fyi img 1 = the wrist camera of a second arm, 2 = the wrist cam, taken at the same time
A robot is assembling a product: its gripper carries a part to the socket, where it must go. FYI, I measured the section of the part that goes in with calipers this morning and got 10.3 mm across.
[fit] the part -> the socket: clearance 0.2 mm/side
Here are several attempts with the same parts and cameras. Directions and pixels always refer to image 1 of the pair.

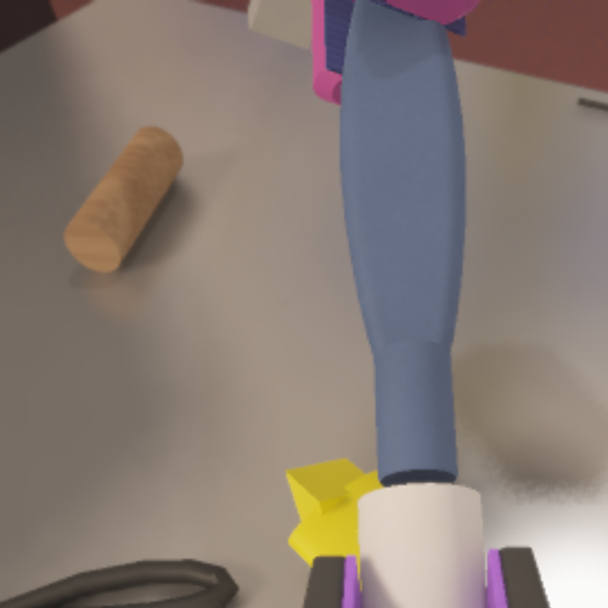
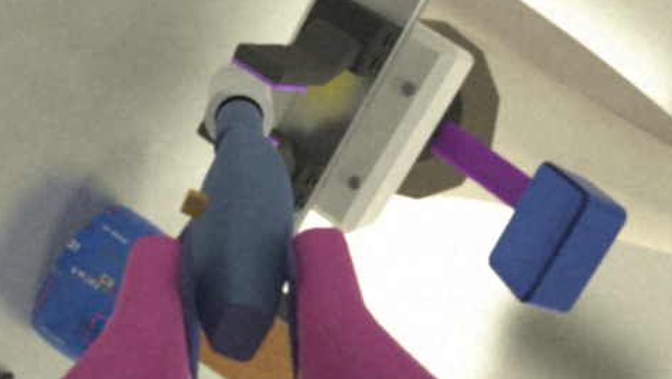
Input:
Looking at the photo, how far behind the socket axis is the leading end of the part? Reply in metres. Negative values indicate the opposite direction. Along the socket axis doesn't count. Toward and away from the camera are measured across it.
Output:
0.0000
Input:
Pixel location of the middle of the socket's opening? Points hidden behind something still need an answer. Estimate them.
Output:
(419, 501)
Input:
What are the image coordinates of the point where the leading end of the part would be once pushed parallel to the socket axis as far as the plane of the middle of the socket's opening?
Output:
(419, 501)

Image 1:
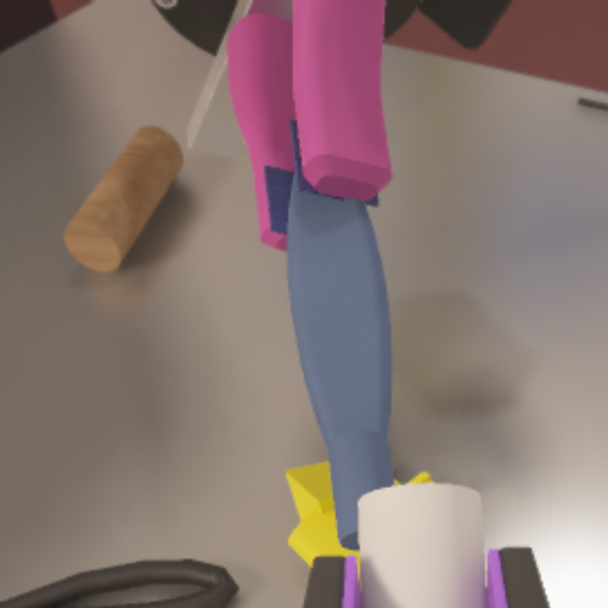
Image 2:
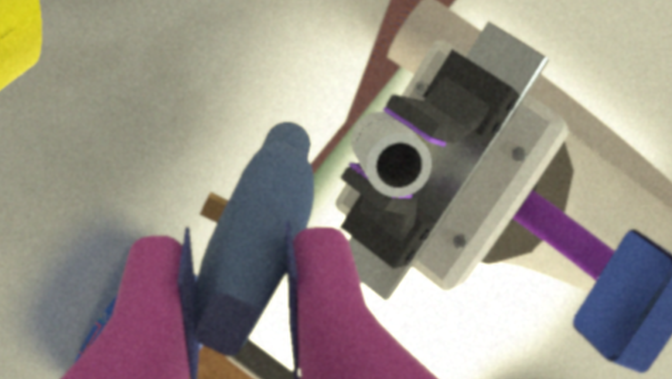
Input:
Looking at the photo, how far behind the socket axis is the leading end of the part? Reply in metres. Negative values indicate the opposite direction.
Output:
0.0257
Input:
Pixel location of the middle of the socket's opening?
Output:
(419, 501)
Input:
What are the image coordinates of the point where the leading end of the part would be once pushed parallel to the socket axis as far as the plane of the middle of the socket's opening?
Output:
(370, 545)

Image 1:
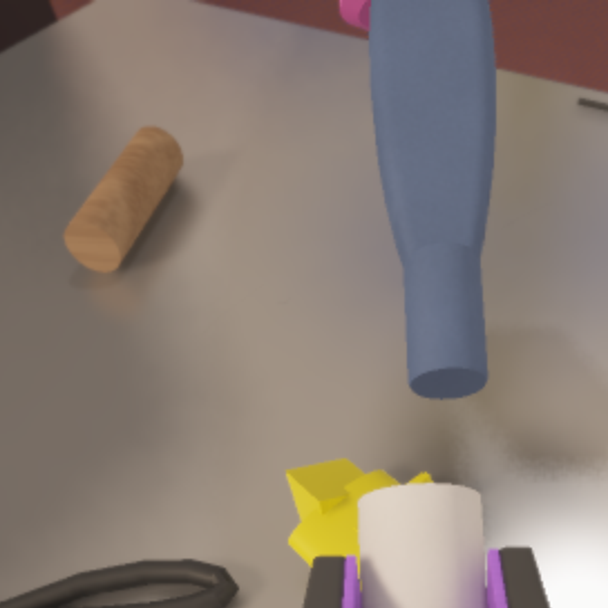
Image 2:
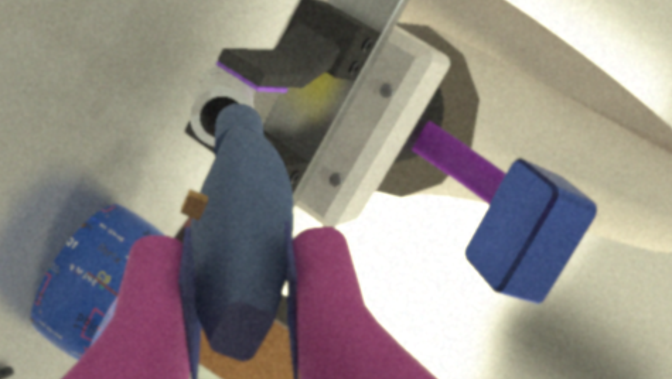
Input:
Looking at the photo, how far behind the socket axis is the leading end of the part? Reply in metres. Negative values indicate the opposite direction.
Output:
-0.0023
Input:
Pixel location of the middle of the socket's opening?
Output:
(419, 501)
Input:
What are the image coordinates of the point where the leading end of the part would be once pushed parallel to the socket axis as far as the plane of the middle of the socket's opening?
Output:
(454, 494)

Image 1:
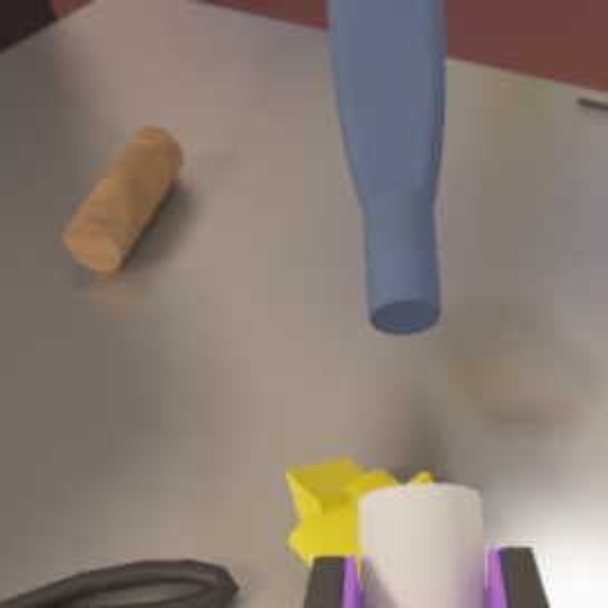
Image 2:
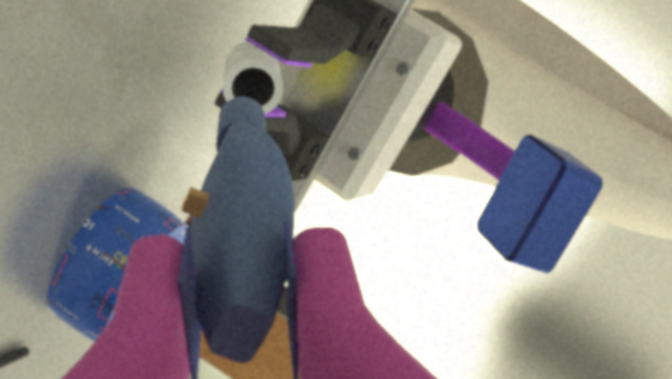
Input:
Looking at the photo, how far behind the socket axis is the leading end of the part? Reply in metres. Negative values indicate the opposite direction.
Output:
0.0031
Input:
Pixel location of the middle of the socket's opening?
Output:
(419, 501)
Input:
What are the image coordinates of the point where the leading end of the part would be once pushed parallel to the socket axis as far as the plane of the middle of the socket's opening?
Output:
(414, 507)
